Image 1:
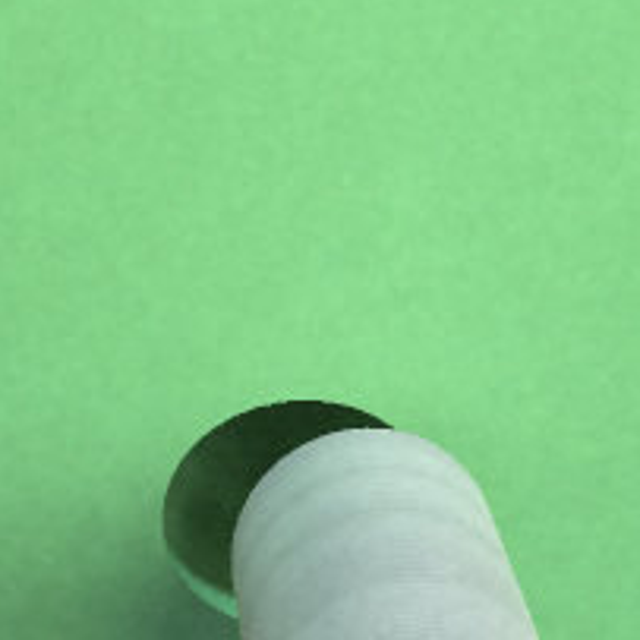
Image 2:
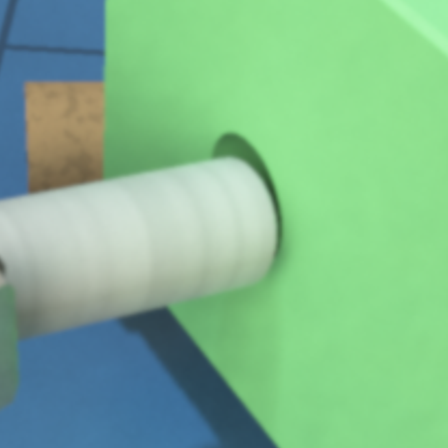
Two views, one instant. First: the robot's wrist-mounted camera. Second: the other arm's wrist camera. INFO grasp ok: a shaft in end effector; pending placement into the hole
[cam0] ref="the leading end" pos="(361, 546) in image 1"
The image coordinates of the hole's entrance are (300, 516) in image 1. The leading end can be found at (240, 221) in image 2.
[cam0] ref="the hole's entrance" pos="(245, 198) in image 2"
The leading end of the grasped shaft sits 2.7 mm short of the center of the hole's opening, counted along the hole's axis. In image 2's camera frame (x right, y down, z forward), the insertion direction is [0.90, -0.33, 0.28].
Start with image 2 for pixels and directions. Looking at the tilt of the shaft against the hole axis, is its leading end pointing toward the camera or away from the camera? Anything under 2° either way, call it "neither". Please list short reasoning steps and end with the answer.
If it were straight, the shaft would be seen about 64° from end-on
It's seen about 55° from end-on
Its tail end leans 64 - 55 = 9° toward the camera, so its leading end points away from the camera
Answer: away
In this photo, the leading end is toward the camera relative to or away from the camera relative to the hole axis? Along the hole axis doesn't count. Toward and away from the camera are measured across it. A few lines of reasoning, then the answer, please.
Image 2: leading end at (240, 221), hole at (245, 198)
Image 1: leading end at (361, 546), hole at (300, 516)
Let g be the gap along the axis, d the offset away from image 2's camera, and s the offset downward in image 2
s ≈ 2.4 mm
In image 2 it looks 1.3 mm out along the axis: 0.9 g + 0.45 d = 1.3
In image 1 it looks 3.4 mm across the axis (right is positive): -0.77 d + 0.64 s = 3.4
Solving: g = 2.7 mm, d = -2.4 mm
Answer: toward
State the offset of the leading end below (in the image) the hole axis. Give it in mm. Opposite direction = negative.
2.4
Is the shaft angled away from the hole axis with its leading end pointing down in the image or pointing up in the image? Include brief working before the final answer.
Leading end at (240, 221)
30 mm back along its center line: (15, 270)
If it were straight, that would be at (6, 302)
The difference has a component of 27.6 px up in the image
At about 9.2 px/mm, that's 27.6 / 9.2 = 3.0 mm
Its tail end leans asin(3.0 / 30) = 6° that way, so its leading end points down in the image
Answer: down
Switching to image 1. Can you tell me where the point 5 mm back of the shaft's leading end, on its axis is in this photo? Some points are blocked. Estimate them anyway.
(373, 592)
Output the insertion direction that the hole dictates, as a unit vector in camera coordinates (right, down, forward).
[-0.05, -0.33, 0.94]
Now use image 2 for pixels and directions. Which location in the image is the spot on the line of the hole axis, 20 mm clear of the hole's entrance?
(94, 249)
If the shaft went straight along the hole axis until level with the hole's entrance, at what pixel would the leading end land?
(260, 214)
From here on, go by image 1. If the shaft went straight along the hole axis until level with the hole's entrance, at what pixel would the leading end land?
(358, 516)
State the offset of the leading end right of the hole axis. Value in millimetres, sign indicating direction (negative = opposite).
3.4
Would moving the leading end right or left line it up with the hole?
left
